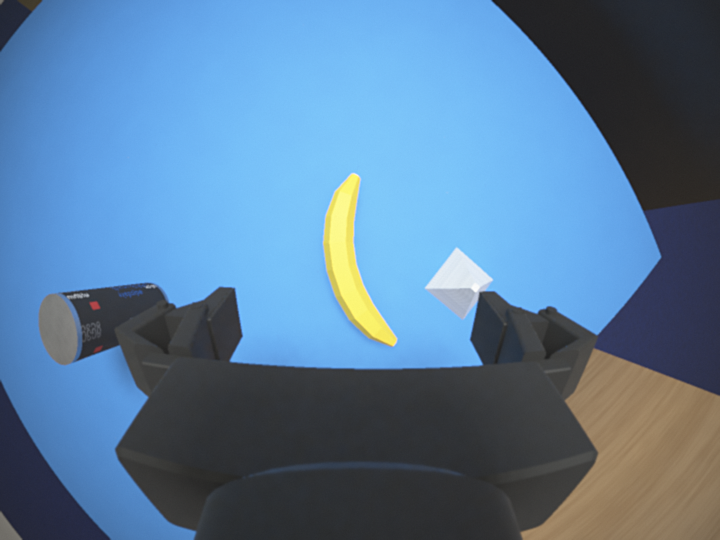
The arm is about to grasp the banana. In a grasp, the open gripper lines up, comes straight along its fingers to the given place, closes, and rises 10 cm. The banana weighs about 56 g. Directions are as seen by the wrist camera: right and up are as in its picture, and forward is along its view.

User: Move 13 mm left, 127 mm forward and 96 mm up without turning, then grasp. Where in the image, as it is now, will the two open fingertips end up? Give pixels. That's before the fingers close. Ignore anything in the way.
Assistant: (282, 175) and (402, 177)

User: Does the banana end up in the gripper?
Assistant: No

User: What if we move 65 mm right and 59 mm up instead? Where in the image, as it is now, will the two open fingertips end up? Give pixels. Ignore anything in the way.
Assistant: (393, 169) and (587, 190)

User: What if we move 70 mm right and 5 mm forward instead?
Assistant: (406, 312) and (591, 308)

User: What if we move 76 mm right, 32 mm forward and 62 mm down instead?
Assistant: (407, 418) and (560, 402)

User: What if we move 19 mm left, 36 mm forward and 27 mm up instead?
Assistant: (230, 253) and (416, 256)

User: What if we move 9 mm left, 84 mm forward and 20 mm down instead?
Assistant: (272, 326) and (417, 328)

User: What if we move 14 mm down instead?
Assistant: (240, 345) and (472, 349)

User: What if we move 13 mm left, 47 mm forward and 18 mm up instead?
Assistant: (247, 269) and (423, 272)

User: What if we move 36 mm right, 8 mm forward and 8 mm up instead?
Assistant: (325, 294) and (537, 295)
